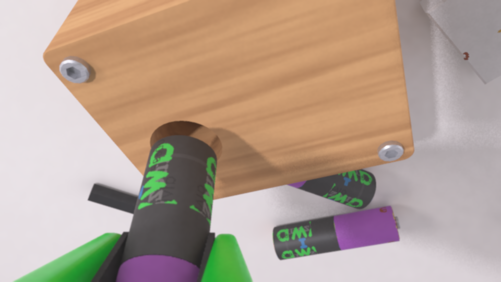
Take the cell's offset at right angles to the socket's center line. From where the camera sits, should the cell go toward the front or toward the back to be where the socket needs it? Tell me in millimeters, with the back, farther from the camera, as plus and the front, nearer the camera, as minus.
+7 mm
